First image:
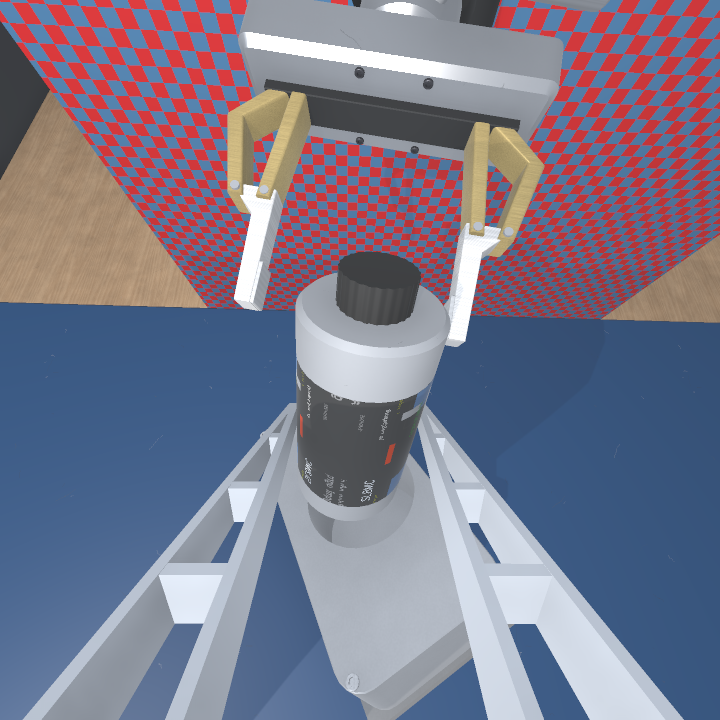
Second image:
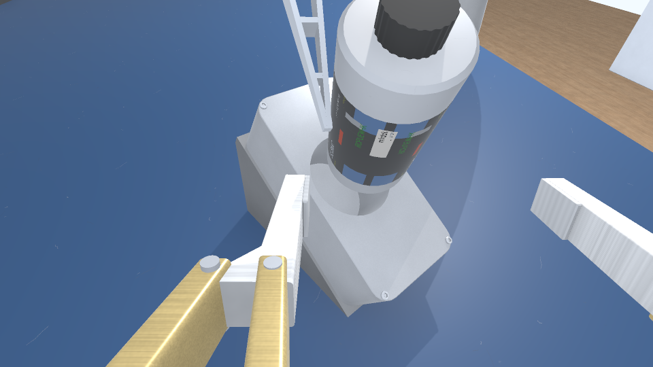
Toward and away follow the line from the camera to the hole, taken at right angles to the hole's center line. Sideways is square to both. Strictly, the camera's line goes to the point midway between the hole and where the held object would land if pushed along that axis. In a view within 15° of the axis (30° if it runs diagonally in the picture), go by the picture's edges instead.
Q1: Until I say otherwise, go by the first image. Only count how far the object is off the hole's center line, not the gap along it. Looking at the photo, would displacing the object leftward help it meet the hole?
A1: No
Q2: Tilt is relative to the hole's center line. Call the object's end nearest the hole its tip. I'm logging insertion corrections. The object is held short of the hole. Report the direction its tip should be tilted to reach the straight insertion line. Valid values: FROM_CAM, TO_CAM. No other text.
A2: TO_CAM
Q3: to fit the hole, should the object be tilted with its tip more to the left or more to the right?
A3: right
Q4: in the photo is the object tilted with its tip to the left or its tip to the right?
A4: left
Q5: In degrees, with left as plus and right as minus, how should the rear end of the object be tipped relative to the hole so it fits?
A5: +18°
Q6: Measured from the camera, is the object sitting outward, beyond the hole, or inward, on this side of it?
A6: Inward
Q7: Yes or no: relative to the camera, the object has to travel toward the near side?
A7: No
